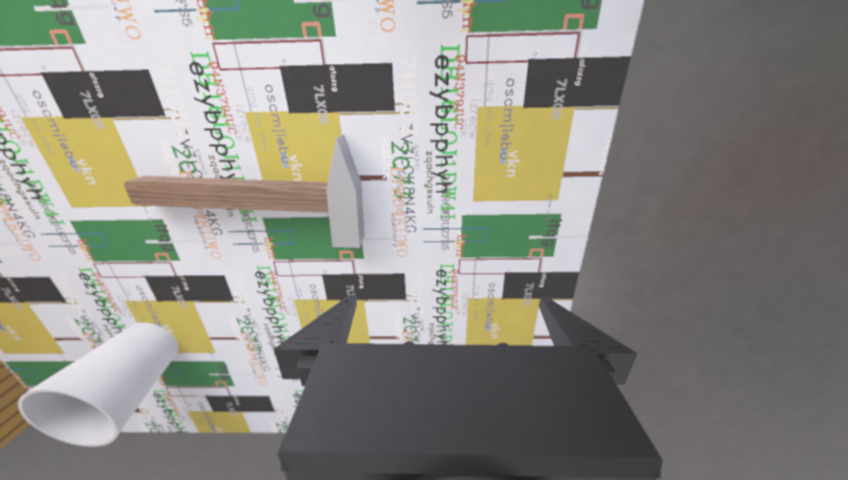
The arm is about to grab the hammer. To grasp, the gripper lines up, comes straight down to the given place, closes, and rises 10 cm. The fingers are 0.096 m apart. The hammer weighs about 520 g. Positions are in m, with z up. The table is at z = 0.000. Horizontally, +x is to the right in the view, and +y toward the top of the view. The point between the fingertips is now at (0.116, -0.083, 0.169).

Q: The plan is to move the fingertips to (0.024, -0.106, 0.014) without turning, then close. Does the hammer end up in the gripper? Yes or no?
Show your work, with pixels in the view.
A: Open fingertips: (300, 221) and (395, 222)
Their height above the table: 0.014 m
Way in: clear.
The fingers overlap it by 0.013 m from their tips.
Width at the pads: 0.026 m
Once gripped, the pads press on it head-on.
Weight: about 520 g
Center of mass: (333, 201), 0.024 m horizontally from the middle of where it's gripped
The pads can hold that.
Answer: Yes
